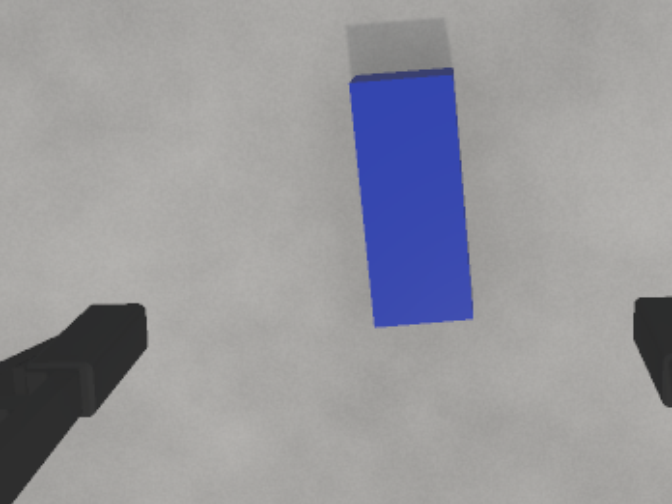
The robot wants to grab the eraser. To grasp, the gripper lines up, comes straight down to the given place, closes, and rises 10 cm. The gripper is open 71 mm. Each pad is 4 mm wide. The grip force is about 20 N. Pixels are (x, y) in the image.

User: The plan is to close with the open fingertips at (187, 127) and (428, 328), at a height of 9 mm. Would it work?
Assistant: No.
